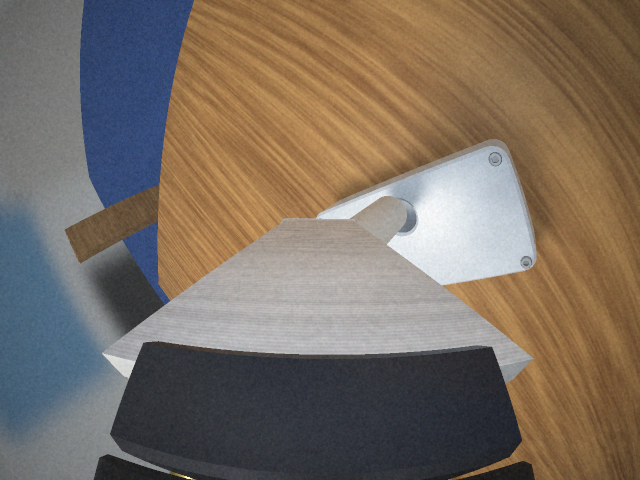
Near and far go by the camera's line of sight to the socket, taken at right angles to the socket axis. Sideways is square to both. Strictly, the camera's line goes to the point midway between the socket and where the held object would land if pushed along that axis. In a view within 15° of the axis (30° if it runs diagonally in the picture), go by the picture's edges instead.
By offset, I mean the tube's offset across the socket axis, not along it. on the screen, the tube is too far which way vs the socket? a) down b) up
b

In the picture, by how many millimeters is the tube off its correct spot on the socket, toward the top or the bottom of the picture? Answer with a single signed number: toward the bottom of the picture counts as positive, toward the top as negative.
-4.2 mm

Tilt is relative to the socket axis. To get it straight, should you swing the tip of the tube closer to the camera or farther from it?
closer

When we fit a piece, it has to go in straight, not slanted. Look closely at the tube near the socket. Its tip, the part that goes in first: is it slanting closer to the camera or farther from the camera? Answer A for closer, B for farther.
B

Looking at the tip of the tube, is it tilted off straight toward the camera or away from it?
Away

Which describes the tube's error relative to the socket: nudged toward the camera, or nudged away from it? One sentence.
It's nudged toward the camera.

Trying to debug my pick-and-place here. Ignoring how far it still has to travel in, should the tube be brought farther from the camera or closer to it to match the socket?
Farther

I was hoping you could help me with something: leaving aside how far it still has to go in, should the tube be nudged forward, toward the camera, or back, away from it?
back
